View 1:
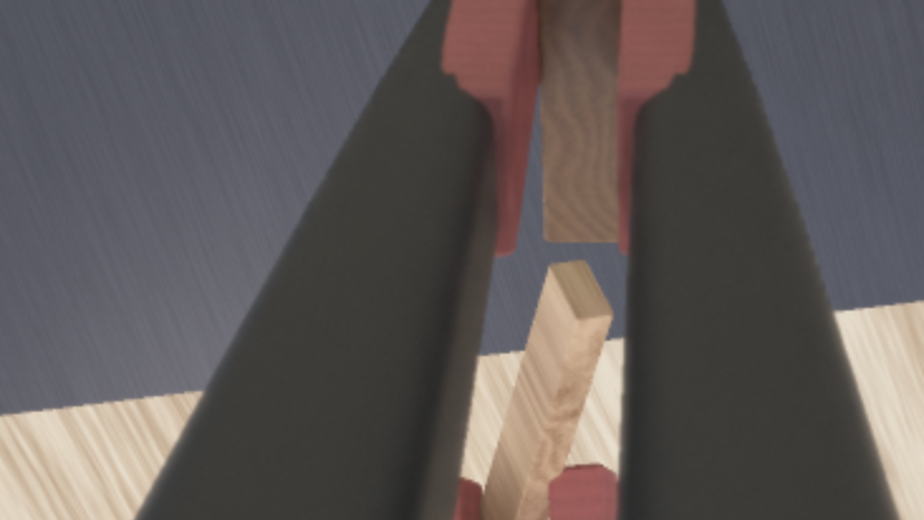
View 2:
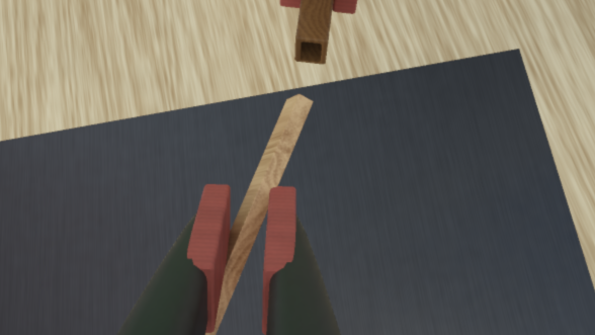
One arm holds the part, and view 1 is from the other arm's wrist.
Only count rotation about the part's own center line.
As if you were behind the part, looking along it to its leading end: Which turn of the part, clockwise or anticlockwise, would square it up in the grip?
Anticlockwise

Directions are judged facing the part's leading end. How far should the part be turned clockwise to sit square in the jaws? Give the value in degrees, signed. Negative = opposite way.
25

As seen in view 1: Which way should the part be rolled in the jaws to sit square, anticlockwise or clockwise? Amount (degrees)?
Clockwise, 25°
